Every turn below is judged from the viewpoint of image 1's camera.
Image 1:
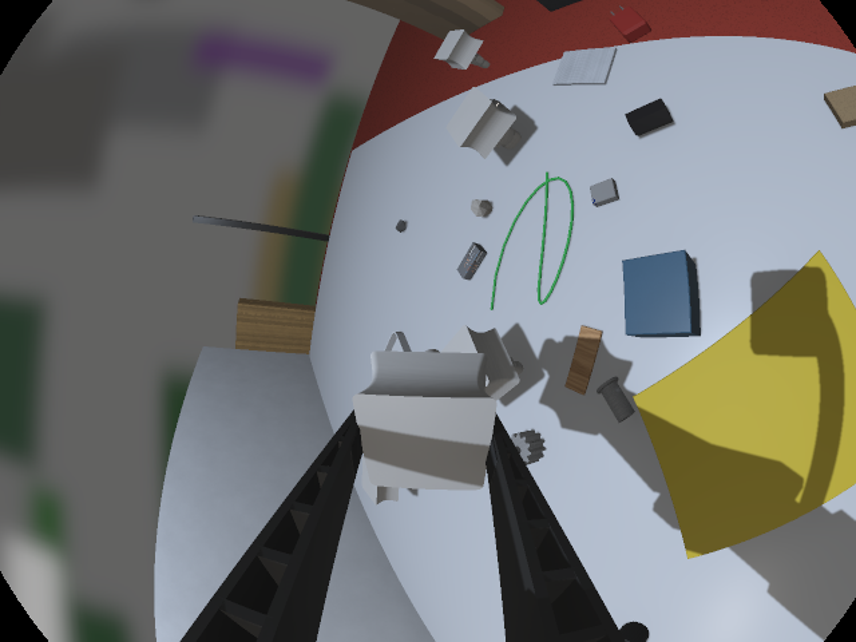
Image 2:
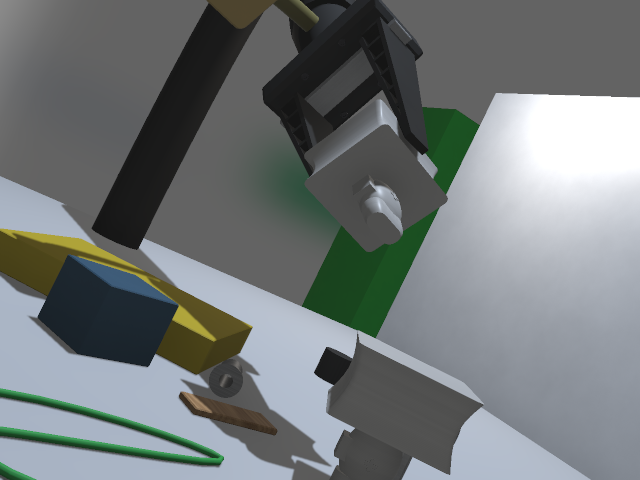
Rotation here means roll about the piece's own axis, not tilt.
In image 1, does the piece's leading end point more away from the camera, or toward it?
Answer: away
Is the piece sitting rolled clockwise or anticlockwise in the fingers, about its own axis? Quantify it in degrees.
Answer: anticlockwise, 4°
